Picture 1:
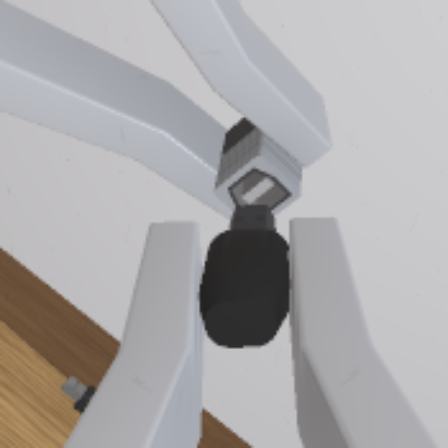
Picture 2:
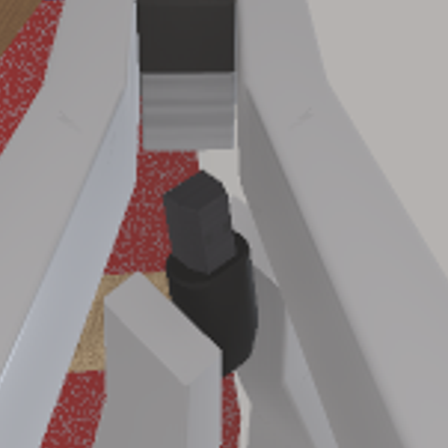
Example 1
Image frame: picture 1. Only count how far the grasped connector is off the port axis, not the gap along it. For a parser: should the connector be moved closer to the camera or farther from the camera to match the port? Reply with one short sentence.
It should be moved farther from the camera.
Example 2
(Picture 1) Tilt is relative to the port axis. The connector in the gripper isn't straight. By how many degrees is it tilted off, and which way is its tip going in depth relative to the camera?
8°, tip away from the camera
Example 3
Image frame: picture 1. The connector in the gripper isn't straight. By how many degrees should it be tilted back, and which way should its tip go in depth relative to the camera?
8°, tip toward the camera
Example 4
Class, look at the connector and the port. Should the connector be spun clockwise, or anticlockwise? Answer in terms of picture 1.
anticlockwise
